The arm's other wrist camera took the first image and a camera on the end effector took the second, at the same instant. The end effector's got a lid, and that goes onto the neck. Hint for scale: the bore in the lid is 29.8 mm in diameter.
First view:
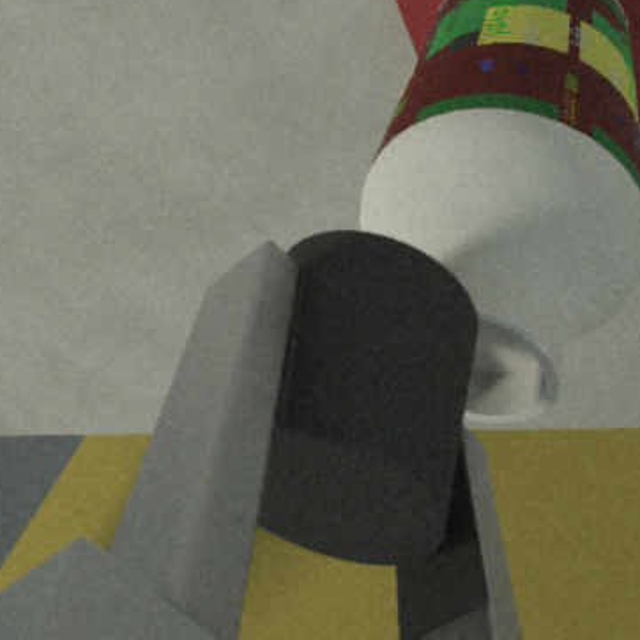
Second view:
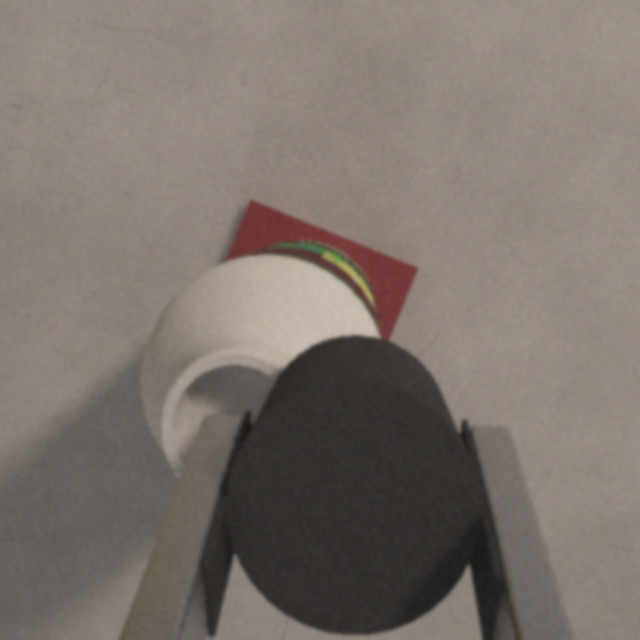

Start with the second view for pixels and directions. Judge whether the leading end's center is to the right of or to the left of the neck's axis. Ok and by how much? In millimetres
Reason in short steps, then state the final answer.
Leading end at (355, 427), neck at (234, 428)
Gap along the axis ≈ 3.2 mm
Pushed straight on, it lands at (355, 420)
Its miss has a component of 113.0 px to the right
Scale that way ≈ 5.42 px/mm
Offset = 113.0 / 5.42 = 20.8 mm
Final answer: right, 20.8 mm

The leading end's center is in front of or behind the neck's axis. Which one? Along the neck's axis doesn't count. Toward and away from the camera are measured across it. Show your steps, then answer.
The second view: leading end at (355, 427), neck at (234, 428)
The first view: leading end at (373, 306), neck at (473, 372)
Let g be the gap along the axis, d the offset away from the second view's camera, and s the offset to the right in the second view
s ≈ 20.9 mm
In the second view it looks -10.5 mm out along the axis: 0.38 g + 0.9 d - 0.21 s = -10.5
In the first view it looks -5.9 mm out along the axis: 0.81 g - 0.27 d - 0.51 s = -5.9
Solving: g = 3.2 mm, d = -8.1 mm
Final answer: in front
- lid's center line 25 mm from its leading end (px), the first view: (324, 454)
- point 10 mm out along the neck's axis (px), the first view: (464, 426)
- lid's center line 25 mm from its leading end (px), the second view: (353, 491)
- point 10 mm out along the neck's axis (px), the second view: (222, 449)
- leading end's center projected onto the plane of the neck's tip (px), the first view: (378, 291)
